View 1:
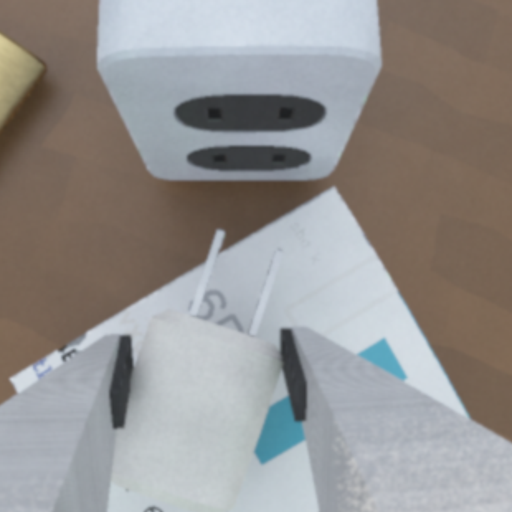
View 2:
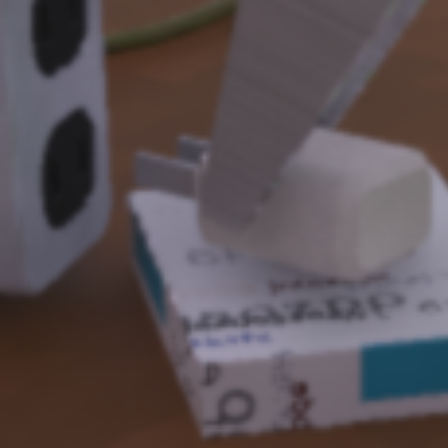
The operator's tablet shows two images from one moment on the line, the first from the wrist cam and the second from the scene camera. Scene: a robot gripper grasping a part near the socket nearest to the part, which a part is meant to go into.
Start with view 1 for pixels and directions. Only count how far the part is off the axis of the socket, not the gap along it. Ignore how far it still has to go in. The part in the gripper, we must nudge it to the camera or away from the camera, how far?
Away from the camera, 3.4 mm.
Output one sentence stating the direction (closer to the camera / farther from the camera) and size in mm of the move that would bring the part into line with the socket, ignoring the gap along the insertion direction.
Move it 3.4 mm farther from the camera.
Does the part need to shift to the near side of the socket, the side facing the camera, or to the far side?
far
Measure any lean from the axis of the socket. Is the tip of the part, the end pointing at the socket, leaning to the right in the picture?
Yes
